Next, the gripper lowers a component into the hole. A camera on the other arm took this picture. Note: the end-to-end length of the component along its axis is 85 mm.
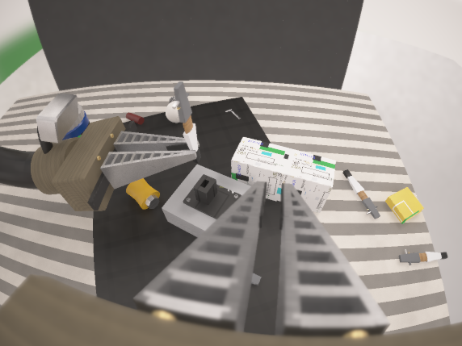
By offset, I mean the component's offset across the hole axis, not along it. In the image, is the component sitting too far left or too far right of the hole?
Left

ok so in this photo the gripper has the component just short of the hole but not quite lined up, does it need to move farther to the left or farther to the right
farther to the right

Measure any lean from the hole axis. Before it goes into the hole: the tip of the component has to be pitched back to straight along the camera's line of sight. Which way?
Toward the lens

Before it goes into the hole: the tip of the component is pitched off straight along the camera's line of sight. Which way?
Away from the lens

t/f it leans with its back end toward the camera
true

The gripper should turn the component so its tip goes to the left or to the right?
So the tip goes to the left.

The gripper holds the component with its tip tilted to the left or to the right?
The tip is tilted to the right.

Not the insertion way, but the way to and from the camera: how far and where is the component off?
2.8 mm too far from the camera
